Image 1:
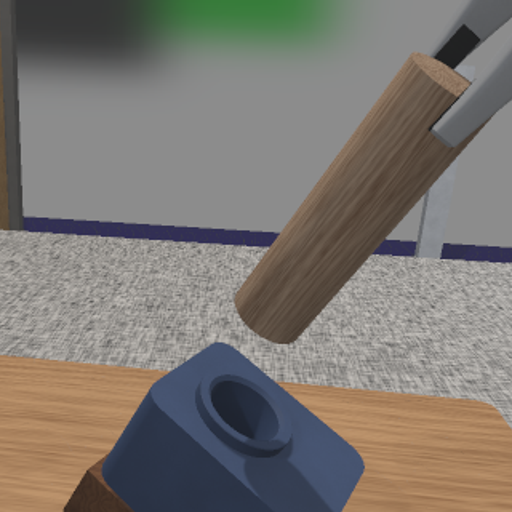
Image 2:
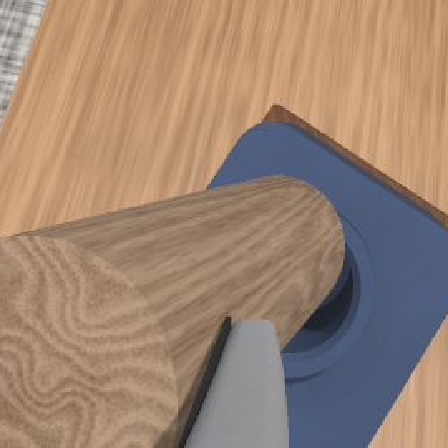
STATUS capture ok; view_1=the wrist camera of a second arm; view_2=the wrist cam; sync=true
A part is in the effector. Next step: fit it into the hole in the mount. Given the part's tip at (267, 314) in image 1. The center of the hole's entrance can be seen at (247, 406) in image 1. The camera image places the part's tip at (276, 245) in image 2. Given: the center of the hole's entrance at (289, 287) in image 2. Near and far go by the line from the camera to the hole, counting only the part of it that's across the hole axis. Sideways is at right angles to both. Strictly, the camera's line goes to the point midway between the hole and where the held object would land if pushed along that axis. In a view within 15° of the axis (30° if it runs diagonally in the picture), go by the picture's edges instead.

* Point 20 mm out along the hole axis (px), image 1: (270, 376)
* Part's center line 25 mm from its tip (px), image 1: (302, 271)
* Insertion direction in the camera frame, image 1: [-0.44, 0.74, 0.51]
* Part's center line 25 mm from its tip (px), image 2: (246, 264)
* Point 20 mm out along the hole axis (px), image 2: (284, 303)
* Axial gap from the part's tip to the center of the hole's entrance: 47.1 mm
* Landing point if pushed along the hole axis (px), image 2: (290, 220)
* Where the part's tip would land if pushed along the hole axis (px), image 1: (212, 392)

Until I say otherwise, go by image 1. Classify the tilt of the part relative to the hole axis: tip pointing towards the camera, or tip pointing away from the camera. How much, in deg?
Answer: 8° away

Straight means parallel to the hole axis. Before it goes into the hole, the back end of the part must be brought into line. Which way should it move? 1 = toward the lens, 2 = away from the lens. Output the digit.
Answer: 2
